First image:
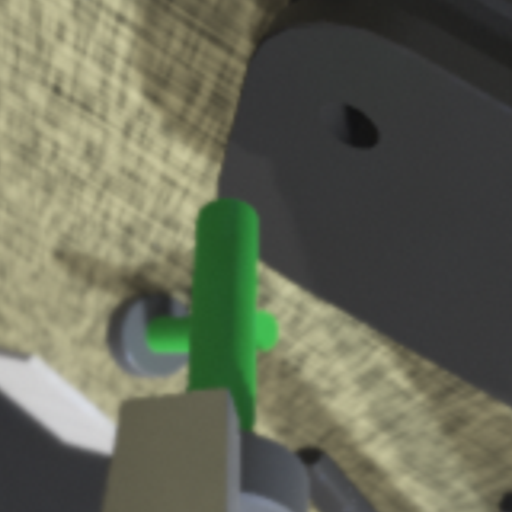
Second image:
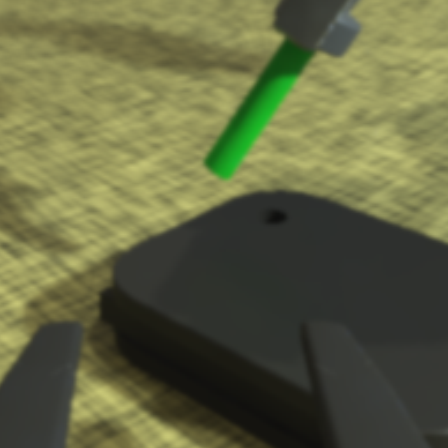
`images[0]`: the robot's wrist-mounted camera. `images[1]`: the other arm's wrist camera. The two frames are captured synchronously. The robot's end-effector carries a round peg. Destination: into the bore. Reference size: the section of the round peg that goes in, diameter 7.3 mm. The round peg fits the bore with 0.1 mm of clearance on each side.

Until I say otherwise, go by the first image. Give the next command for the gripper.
Tilt the round peg's rear end 20° left and 25° farther from the camera, pivoting on its tip. Move the round peg 6.5 mm right and 11.0 mm closer to the camera. Then slide it straight in.
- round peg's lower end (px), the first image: (226, 221)
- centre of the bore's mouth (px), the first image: (349, 125)
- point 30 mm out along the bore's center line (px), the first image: (223, 341)
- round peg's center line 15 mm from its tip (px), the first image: (223, 315)
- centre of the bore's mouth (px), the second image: (271, 216)
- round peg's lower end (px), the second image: (216, 169)
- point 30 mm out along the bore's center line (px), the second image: (272, 93)
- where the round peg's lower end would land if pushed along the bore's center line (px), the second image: (216, 221)
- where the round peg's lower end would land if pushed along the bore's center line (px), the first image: (277, 138)
